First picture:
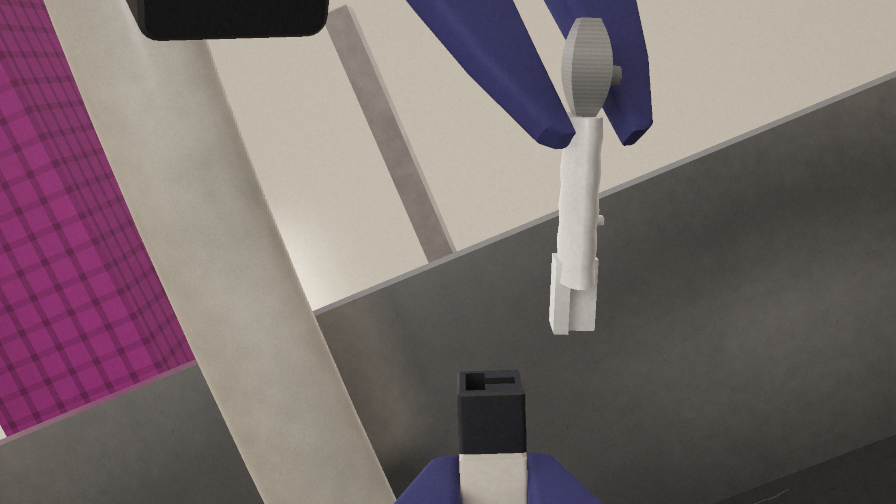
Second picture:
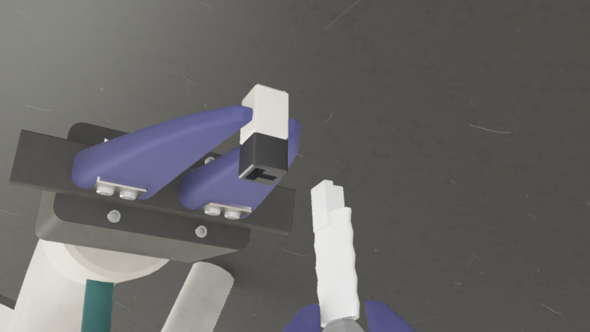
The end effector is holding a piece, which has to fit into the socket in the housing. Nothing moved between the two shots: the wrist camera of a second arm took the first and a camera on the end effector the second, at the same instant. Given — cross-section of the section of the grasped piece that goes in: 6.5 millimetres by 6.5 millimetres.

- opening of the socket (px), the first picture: (490, 380)
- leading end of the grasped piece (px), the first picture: (572, 328)
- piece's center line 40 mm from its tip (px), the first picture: (586, 62)
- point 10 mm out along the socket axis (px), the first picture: (487, 314)
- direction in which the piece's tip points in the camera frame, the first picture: [-0.02, 0.97, 0.22]
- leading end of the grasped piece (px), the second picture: (329, 186)
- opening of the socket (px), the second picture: (262, 176)
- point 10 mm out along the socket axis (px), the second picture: (261, 213)
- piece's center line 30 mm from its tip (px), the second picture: (338, 310)
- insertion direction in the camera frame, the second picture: [0.01, -0.90, 0.43]
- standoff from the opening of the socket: 4 mm
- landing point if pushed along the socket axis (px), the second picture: (328, 170)
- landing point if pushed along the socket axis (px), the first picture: (572, 354)

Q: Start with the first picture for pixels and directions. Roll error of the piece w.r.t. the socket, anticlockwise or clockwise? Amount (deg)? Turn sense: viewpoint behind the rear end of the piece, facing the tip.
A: 0°

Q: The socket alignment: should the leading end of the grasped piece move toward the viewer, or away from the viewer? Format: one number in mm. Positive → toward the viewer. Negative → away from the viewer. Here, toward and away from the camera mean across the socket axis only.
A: 11

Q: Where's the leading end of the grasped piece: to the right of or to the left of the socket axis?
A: right

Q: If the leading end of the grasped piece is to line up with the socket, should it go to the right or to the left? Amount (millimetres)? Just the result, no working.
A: left, 12 mm

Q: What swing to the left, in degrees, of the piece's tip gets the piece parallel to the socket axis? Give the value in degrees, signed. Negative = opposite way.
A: -3

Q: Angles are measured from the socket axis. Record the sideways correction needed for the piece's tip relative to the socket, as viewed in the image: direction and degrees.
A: Right, 3°
